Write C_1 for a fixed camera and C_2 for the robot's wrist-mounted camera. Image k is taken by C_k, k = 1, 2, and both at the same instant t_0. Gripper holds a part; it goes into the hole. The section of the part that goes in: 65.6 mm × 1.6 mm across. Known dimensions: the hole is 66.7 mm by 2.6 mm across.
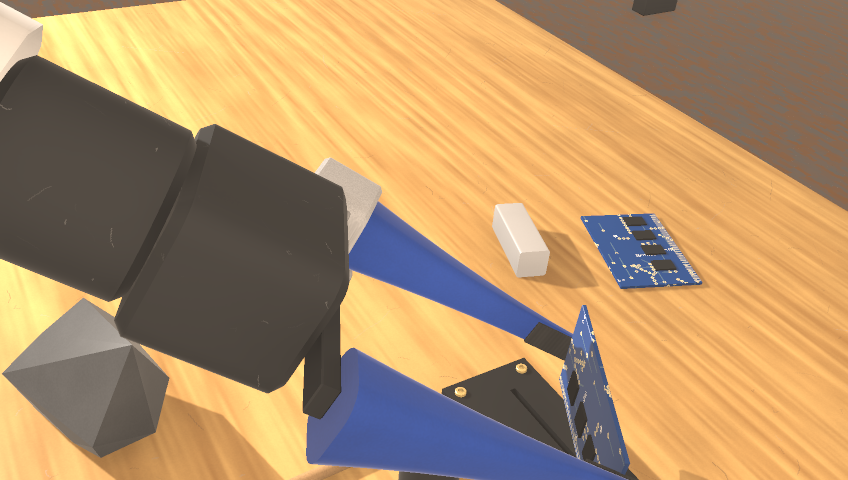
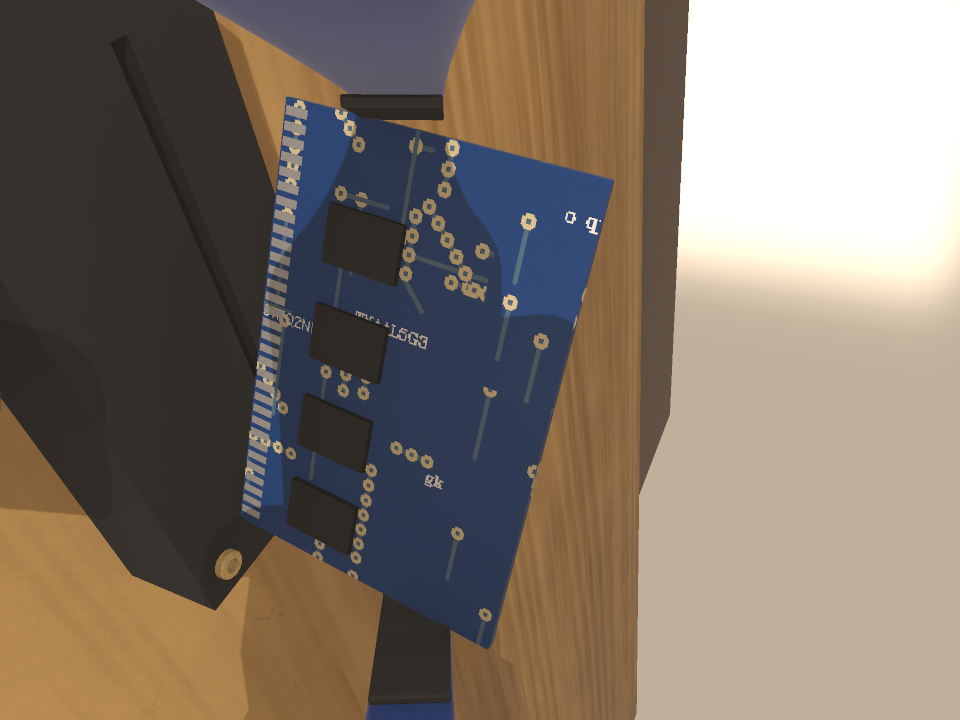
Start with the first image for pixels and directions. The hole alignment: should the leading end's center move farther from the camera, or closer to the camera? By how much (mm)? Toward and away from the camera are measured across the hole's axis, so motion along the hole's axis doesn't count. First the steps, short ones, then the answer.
The first image: leading end at (577, 450), hole at (562, 445)
The second image: leading end at (263, 326), hole at (219, 277)
Let g be the gap along the axis, d the offset away from the first image's camera, and s the offset to the right in the first image
s ≈ 5.9 mm
In the first image it looks -0.4 mm out along the axis: 0.68 g + 0.73 d - 0.01 s = -0.4
In the second image it looks 5.9 mm across the axis (down is positive): -0.99 d + 0.15 s = 5.9
Solving: g = 4.9 mm, d = -5.1 mm
So: farther, 5.1 mm
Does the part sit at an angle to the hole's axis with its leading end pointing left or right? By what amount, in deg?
left, 3 degrees
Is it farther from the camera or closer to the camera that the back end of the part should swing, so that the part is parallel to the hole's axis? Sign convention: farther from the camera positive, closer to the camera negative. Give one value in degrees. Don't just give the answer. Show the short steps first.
Leading end at (577, 450)
30 mm back along its center line: (594, 404)
If it were straight, that would be at (592, 394)
The difference has a component of 8.4 px closer to the camera
At about 1.97 px/mm, that's 8.4 / 1.97 = 4.3 mm
Its back end leans asin(4.3 / 30) = 8° that way, so its leading end points farther from the camera
So: 8
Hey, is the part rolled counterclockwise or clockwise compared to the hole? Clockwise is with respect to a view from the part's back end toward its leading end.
clockwise
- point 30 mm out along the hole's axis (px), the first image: (576, 390)
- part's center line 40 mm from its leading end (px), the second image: (501, 423)
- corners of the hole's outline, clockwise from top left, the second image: (111, 44), (128, 37), (291, 432), (282, 442)
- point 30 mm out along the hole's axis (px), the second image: (397, 310)
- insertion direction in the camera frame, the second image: [-0.90, -0.18, 0.40]
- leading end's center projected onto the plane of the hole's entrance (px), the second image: (237, 320)
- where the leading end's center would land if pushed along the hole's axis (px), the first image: (574, 459)
